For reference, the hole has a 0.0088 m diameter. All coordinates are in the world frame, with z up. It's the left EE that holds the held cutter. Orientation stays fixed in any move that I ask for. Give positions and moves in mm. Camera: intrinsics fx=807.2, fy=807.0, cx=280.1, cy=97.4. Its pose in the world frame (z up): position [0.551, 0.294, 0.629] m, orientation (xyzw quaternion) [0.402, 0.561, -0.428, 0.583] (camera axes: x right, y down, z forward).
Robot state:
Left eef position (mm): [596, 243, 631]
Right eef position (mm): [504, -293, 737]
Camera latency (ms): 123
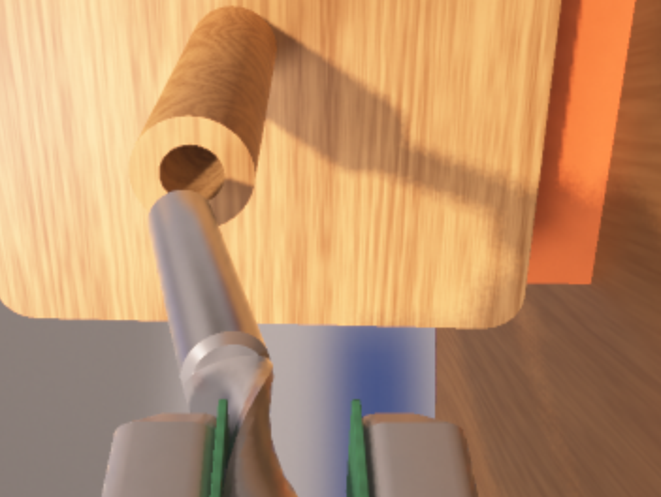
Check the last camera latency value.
123 ms
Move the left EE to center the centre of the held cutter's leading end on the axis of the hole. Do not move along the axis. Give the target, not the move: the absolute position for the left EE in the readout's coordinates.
[595, 243, 631]
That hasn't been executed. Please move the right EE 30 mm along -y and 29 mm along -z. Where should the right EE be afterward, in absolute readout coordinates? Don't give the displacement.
[504, -323, 708]
